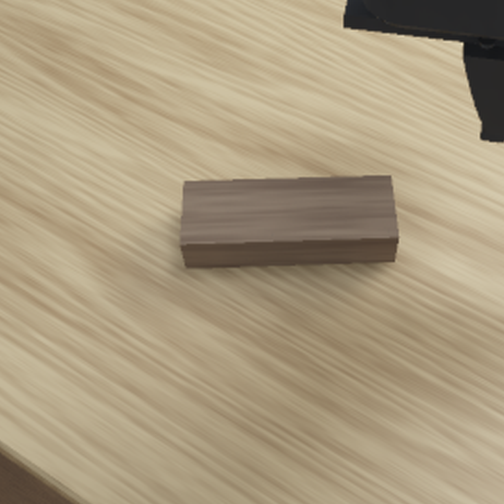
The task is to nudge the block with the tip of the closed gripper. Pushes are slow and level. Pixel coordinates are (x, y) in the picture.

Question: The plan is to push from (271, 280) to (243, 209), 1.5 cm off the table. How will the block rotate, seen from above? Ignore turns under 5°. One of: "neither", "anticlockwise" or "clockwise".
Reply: clockwise
